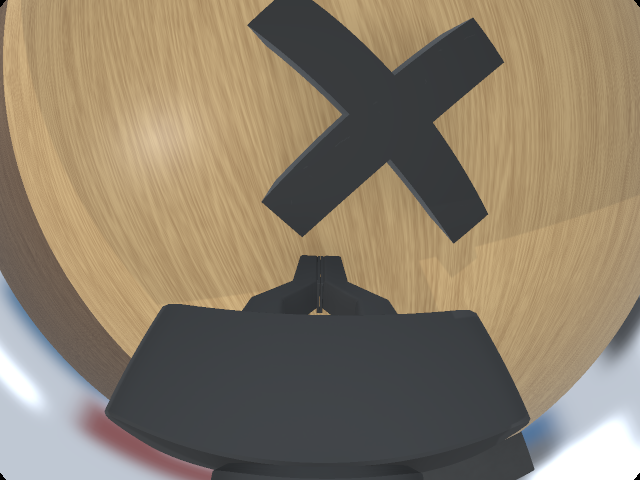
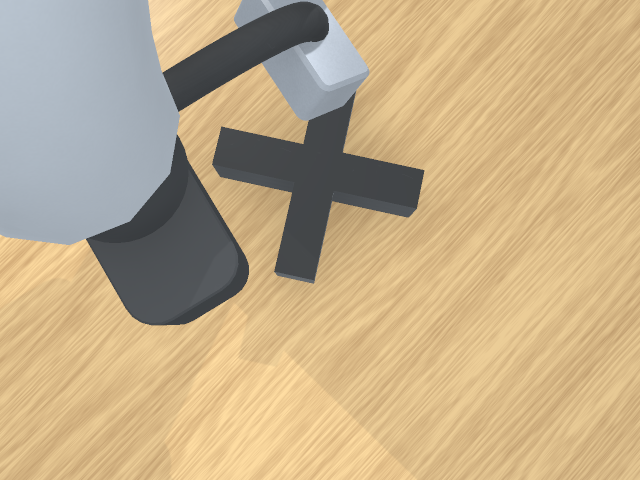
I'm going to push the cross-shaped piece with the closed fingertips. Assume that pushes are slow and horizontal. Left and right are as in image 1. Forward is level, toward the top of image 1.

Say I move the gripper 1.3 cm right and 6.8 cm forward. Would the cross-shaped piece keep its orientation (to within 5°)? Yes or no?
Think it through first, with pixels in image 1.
The push goes from [320, 270] to [349, 141].
In image 1, it goes mostly up.
The center of mass is at [383, 116]. Projected to the push's height, it's at [378, 116].
The push's line passes left of the center of mass.
Pushing up, left of the center of mass, turns it clockwise.
Answer: No
